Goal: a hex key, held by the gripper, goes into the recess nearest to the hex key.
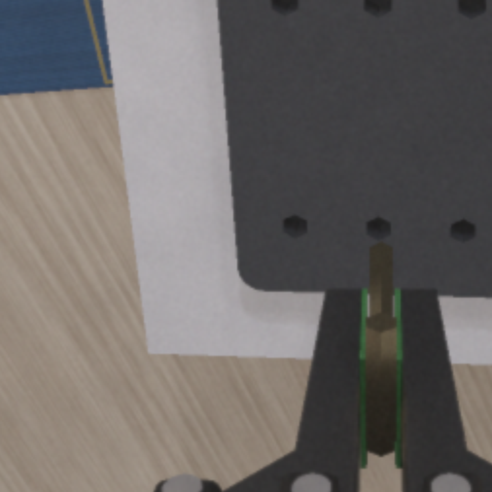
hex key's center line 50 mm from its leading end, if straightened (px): (363, 445)
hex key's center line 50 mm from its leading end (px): (381, 421)
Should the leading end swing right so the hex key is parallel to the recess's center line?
yes
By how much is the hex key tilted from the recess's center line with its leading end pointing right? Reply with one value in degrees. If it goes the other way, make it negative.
-3
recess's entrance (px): (378, 228)
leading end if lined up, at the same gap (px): (375, 263)
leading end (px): (381, 252)
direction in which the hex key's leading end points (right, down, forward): [0.00, -0.36, 0.93]
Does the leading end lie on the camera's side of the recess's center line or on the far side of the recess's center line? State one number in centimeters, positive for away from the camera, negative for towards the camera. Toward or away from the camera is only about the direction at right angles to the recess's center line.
-0.28
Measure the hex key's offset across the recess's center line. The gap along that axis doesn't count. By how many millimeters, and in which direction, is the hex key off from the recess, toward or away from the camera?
2.8 mm toward the camera
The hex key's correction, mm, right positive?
-0.9 mm
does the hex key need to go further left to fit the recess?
yes
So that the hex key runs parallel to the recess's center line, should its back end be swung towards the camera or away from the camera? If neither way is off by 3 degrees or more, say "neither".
away
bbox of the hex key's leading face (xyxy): [369, 241, 392, 262]
